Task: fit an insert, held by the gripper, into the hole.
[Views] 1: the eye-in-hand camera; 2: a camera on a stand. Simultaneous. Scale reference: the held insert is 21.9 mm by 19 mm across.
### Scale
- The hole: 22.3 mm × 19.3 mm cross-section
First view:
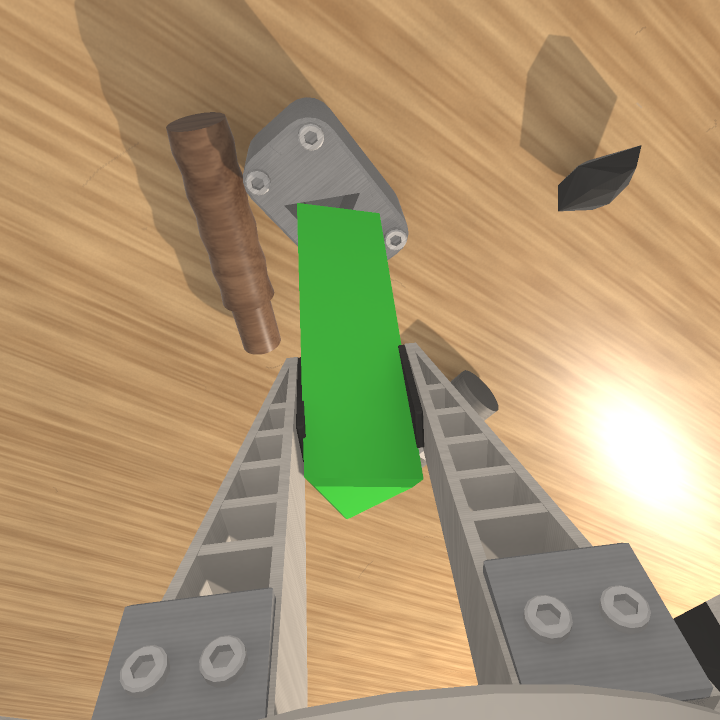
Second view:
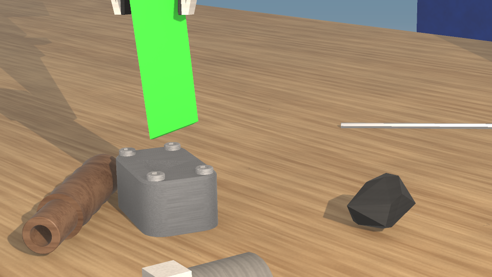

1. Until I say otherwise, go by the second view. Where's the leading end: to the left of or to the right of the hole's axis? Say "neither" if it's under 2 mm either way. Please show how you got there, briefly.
Leading end at (166, 127), hole at (159, 164)
Gap along the axis ≈ 14.1 mm
Pushed straight in, it lands at (168, 161)
Its miss has a component of 9.1 px right
Scale that way ≈ 2.52 px/mm
Offset = 9.1 / 2.52 = 3.6 mm
Final answer: Right
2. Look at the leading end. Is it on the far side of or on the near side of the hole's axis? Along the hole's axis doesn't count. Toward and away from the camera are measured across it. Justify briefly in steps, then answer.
The second view: leading end at (166, 127), hole at (159, 164)
The first view: leading end at (334, 224), hole at (325, 219)
Let g be the gap along the axis, d the offset away from the second view's camera, and s the offset to the right in the second view
s ≈ 3.6 mm
In the second view it looks 14.7 mm out along the axis: 0.96 g + 0.27 d = 14.7
In the first view it looks 1.4 mm out along the axis: 0.42 g - 0.86 d - 0.28 s = 1.4
Solving: g = 14.2 mm, d = 4.1 mm
Final answer: Far side
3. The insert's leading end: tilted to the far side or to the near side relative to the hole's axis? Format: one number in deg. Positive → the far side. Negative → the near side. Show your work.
If it were straight, the insert would be seen about 76° from end-on
It's seen about 63° from end-on
Its tail end leans 76 - 63 = 13° to the near side, so its leading end points to the far side
Final answer: 13
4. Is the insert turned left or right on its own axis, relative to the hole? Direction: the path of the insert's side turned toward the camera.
Left
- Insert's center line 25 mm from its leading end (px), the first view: (340, 291)
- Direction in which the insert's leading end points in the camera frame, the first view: [-0.09, -0.80, 0.59]
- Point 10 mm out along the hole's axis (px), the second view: (158, 140)
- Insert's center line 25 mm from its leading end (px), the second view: (158, 69)
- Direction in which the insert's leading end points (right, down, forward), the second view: [0.08, 0.88, 0.47]
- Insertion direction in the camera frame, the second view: [0.02, 0.97, 0.25]
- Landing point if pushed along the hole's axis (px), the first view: (331, 203)
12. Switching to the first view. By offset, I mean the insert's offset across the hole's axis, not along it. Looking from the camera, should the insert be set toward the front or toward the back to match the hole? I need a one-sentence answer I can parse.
It should be set toward the back.
